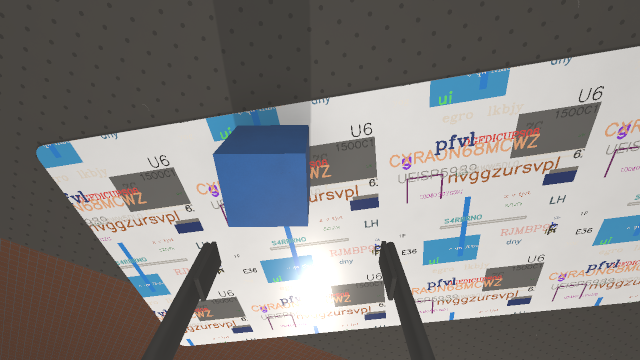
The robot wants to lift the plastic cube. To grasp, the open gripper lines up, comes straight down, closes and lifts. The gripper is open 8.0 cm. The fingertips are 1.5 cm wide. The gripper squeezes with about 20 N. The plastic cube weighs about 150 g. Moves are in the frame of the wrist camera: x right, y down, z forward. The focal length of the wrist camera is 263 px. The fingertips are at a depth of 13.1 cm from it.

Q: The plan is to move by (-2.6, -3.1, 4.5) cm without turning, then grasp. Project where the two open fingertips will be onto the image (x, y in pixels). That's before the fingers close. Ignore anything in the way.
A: (206, 187) and (326, 187)

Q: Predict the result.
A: It's held firmly, and lifts cleanly.

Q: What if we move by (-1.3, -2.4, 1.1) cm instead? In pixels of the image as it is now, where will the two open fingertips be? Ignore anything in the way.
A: (202, 202) and (351, 202)

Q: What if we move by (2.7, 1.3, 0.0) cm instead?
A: (273, 278) and (433, 278)
